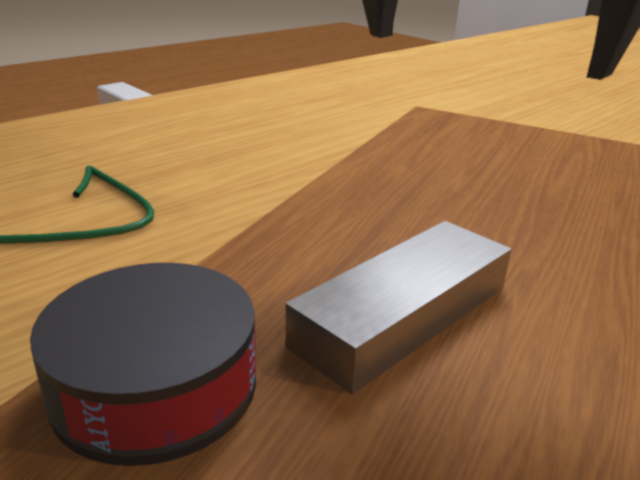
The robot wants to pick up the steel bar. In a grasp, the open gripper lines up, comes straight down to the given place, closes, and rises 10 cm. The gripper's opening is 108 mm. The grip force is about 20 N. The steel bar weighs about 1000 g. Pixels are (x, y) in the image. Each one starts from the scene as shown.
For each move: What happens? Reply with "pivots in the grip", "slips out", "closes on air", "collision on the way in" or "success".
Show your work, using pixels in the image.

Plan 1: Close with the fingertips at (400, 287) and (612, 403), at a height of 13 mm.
Way in: a finger hits the steel bar at (409, 264).
Answer: collision on the way in

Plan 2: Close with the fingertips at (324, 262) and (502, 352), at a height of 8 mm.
Way in: clear.
The fingers overlap it by 17 mm from their tips.
Width at the pads: 42 mm
Once gripped, the pads press on it head-on.
Weight: about 1000 g
Center of mass: (405, 294), 1 mm horizontally from the middle of where it's gripped
The pads can hold that.
Answer: success

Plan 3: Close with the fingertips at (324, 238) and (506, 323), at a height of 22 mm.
Way in: clear.
The fingers overlap it by 3 mm from their tips.
Width at the pads: 42 mm
Once gripped, the pads press on it head-on.
Weight: about 1000 g
Center of mass: (405, 294), 1 mm horizontally from the middle of where it's gripped
The pads can hold that.
Answer: success
